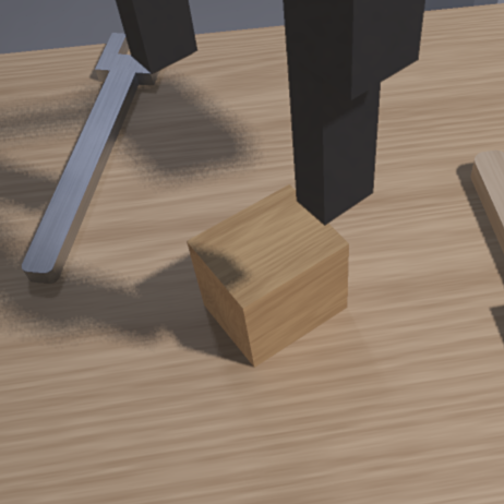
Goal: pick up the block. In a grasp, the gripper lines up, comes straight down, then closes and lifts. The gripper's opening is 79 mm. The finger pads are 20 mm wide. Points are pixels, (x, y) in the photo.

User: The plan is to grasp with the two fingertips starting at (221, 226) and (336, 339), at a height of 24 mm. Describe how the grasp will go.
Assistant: It's held firmly, and lifts cleanly.
